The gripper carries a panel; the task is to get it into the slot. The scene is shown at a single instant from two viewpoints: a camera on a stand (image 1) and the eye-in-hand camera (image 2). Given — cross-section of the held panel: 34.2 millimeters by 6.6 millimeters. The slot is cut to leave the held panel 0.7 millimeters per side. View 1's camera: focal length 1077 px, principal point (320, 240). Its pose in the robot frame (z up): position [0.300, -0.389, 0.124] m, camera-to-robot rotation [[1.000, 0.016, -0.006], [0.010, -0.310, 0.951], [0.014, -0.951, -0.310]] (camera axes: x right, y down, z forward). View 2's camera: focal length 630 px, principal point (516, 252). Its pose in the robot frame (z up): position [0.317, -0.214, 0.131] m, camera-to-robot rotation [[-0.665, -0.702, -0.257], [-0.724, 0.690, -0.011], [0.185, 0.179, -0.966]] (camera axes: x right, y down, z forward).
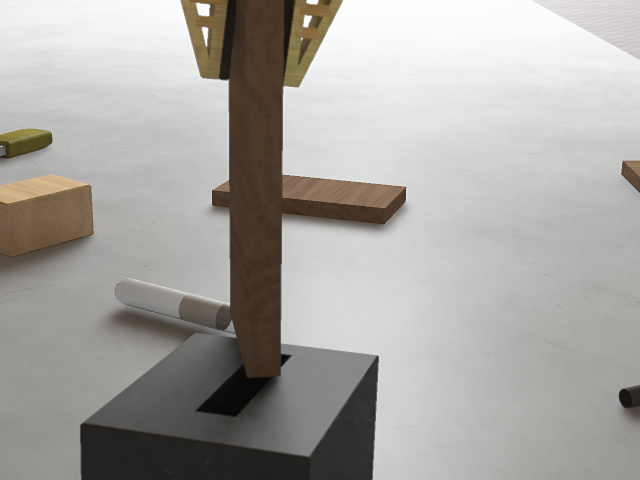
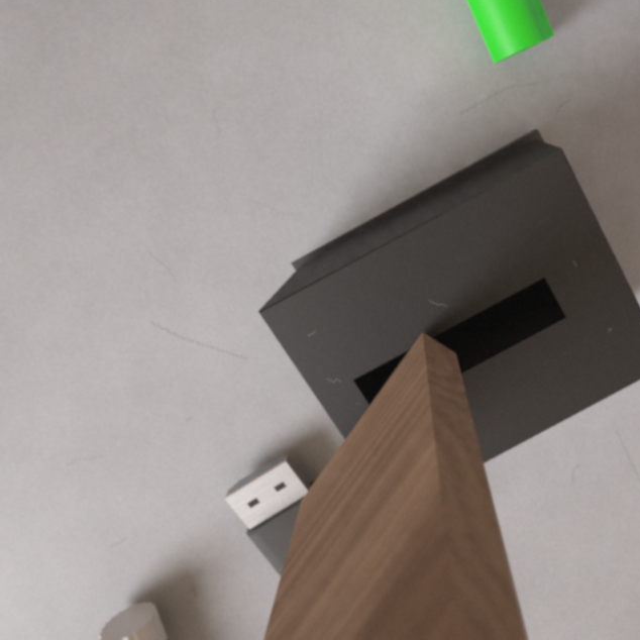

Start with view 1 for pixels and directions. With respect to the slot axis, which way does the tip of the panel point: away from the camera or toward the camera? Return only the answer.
Away
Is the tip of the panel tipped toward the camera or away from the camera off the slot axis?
Away
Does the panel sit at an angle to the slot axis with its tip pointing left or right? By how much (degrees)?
Right, 1°
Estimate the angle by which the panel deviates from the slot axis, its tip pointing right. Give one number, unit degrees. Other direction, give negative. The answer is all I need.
1
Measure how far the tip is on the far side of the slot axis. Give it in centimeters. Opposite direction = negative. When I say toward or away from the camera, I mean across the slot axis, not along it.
1.84
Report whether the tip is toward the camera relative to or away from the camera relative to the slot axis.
Away
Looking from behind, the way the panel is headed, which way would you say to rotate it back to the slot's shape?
Clockwise.
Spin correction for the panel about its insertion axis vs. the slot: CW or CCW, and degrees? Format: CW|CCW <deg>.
CW 26
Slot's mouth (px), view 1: (247, 381)
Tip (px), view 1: (253, 343)
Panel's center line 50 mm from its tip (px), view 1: (253, 110)
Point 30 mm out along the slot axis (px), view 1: (250, 231)
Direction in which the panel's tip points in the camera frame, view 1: [-0.02, 0.95, 0.31]
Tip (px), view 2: (378, 426)
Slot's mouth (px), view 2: (460, 348)
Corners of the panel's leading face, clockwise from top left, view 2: (422, 332), (455, 353), (336, 517), (301, 499)
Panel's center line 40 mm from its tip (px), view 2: (365, 599)
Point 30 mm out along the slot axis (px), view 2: (466, 441)
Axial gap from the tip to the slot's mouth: 0.15 cm
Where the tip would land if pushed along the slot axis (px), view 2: (379, 421)
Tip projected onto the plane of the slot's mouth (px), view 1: (253, 350)
